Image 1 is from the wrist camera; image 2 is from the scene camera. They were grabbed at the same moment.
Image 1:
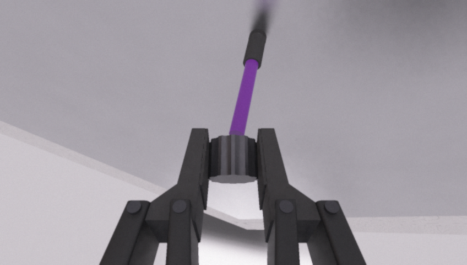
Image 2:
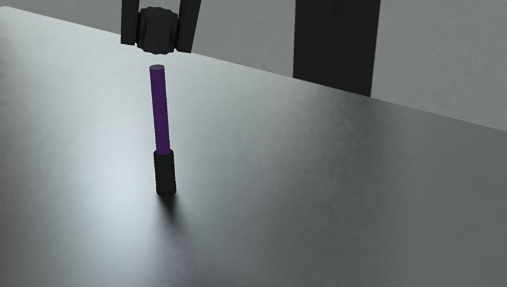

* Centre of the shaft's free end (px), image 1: (236, 134)
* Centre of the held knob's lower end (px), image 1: (233, 142)
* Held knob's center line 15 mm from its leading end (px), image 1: (233, 174)
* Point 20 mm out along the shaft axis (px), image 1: (228, 169)
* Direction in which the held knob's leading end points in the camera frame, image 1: [0.00, -0.93, 0.37]
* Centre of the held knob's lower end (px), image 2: (155, 44)
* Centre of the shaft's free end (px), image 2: (156, 66)
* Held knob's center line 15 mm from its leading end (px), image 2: (158, 20)
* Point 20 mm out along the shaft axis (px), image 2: (154, 31)
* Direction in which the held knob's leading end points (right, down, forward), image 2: [-0.22, 0.79, 0.57]
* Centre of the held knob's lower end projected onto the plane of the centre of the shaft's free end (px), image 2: (156, 61)
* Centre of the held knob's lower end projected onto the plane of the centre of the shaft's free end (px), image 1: (236, 125)
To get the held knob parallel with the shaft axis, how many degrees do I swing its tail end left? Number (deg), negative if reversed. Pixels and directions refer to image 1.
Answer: +12
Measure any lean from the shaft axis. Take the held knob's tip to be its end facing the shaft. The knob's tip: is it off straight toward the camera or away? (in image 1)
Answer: Toward, by 9°.
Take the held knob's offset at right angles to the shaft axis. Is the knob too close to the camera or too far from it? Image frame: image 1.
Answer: Too close
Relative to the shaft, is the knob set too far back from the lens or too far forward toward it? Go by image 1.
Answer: Too far forward toward the lens, 8.7 mm.
